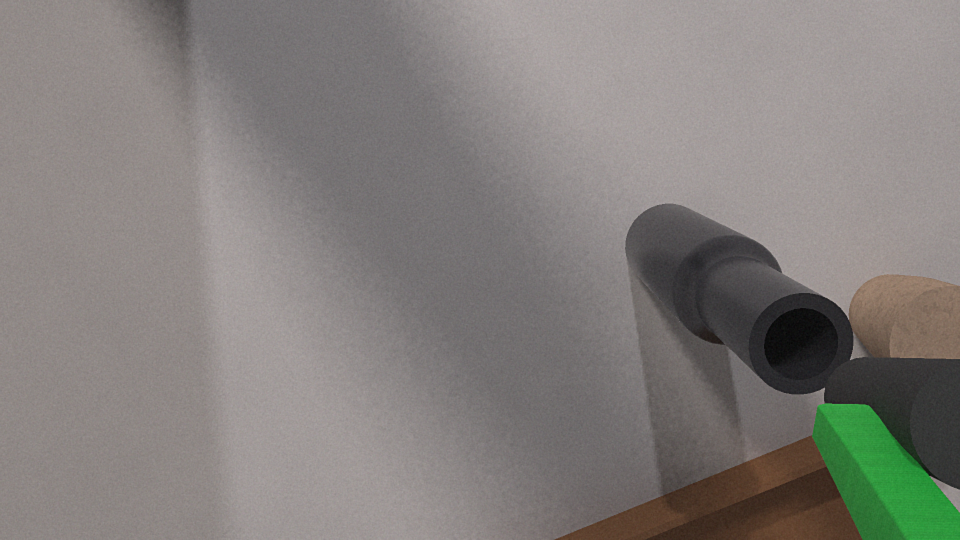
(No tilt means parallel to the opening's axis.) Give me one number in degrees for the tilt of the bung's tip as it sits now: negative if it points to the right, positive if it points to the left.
-7°
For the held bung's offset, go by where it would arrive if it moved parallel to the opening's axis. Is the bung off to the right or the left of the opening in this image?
The left
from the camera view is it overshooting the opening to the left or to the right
to the left
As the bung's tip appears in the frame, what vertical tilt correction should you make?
Tip tilted up
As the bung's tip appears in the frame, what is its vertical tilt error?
Tip tilted down
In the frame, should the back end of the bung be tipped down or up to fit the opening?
down
